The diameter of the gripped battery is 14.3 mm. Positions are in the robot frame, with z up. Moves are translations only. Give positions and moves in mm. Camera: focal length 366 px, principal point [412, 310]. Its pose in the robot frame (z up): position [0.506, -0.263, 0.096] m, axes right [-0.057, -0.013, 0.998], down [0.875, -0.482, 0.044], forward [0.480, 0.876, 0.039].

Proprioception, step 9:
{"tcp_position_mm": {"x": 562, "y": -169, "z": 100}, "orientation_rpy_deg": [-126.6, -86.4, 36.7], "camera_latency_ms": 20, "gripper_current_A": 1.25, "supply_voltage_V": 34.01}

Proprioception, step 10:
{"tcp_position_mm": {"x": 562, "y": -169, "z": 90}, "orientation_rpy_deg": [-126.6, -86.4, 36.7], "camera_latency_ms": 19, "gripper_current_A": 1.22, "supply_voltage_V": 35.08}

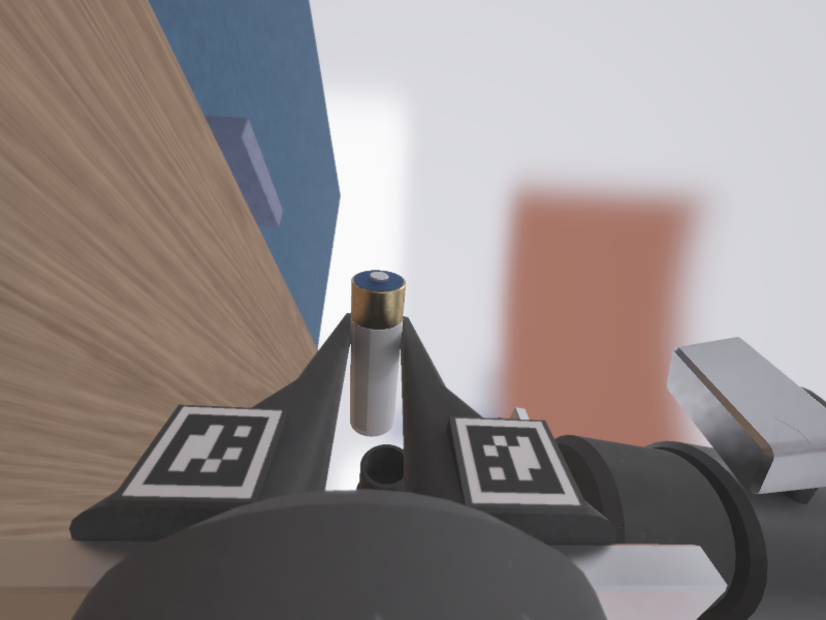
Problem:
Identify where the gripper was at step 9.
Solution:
{"x": 562, "y": -169, "z": 100}
